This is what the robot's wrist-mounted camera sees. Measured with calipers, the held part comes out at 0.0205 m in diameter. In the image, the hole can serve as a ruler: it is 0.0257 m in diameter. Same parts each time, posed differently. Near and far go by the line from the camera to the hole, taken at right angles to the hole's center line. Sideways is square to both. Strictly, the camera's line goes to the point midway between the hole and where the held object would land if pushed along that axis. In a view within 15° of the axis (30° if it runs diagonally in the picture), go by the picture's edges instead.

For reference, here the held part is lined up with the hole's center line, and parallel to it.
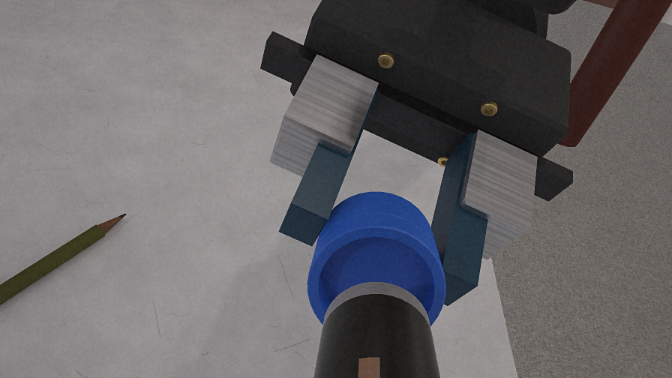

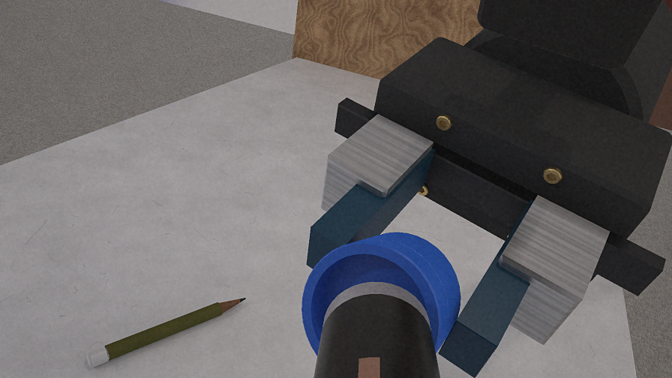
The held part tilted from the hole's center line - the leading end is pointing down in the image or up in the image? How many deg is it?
up, 17°
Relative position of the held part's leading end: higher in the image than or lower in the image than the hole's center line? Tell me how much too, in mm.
lower, 0.1 mm
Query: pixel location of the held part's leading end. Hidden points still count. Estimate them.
(376, 323)

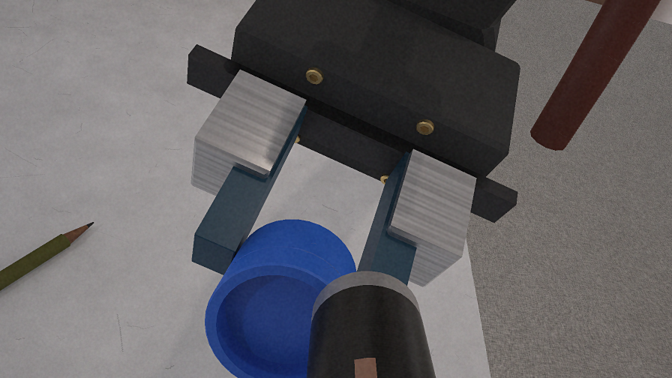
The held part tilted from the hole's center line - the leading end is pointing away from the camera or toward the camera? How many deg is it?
toward, 5°
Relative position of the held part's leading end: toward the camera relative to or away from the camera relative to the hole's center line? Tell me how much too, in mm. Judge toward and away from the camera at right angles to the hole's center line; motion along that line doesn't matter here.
toward, 9.4 mm
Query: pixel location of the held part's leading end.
(365, 310)

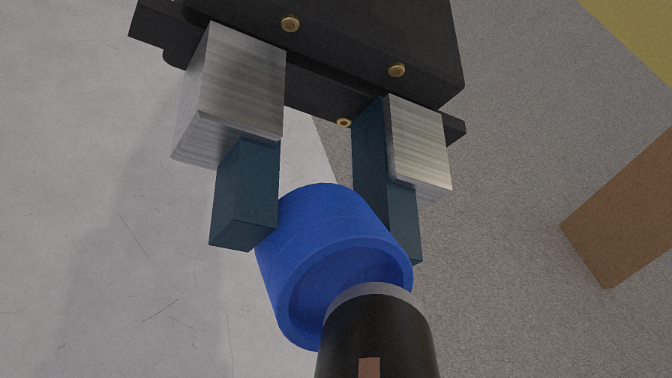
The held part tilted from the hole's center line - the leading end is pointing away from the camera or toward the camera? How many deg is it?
away, 20°
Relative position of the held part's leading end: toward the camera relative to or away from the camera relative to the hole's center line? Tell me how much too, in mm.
away, 1.1 mm
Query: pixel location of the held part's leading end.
(376, 323)

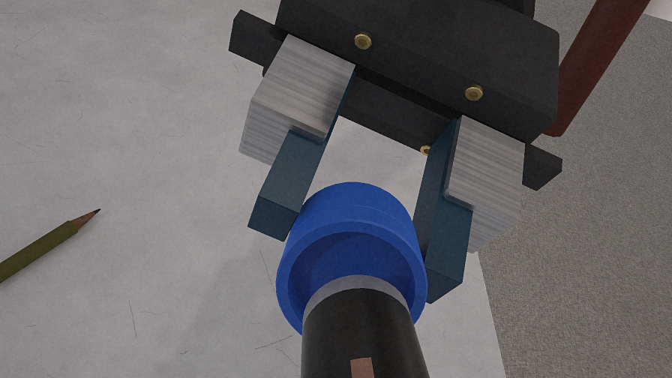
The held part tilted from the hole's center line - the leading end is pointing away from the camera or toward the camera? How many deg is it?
toward, 3°
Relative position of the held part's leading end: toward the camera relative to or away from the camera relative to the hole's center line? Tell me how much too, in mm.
away, 3.1 mm
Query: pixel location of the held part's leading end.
(355, 314)

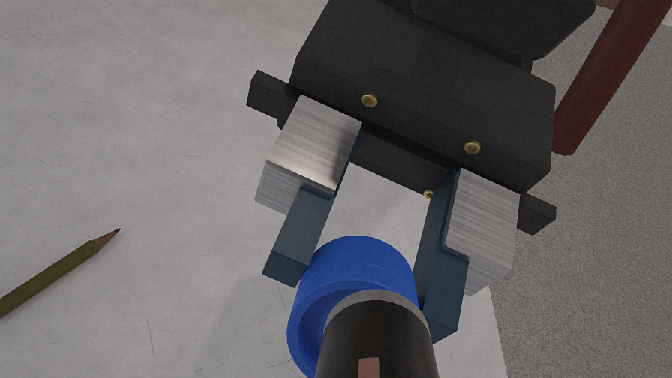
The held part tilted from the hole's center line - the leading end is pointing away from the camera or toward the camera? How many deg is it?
away, 4°
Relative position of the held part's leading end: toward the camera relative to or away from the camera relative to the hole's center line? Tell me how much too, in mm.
toward, 9.3 mm
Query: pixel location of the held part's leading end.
(376, 332)

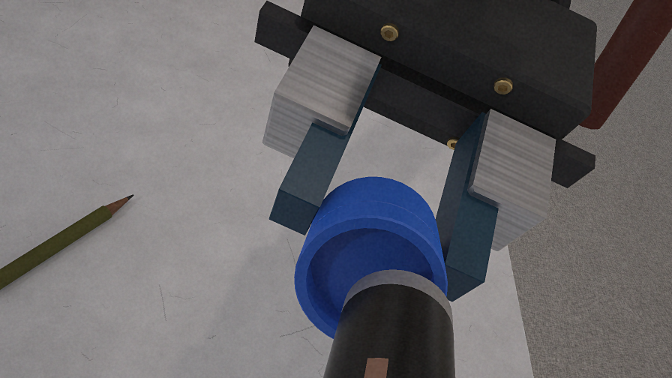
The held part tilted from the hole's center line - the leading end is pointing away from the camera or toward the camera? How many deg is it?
toward, 5°
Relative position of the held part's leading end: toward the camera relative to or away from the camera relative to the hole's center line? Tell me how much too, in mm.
away, 2.2 mm
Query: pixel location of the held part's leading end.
(397, 308)

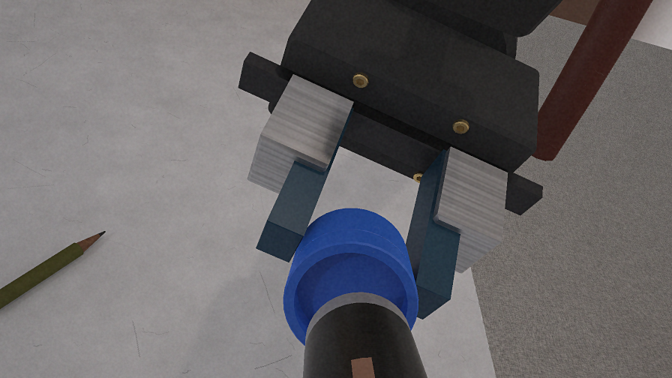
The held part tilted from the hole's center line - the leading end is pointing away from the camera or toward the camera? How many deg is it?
away, 3°
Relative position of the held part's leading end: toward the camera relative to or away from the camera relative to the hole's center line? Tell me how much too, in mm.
toward, 1.1 mm
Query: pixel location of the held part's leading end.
(357, 336)
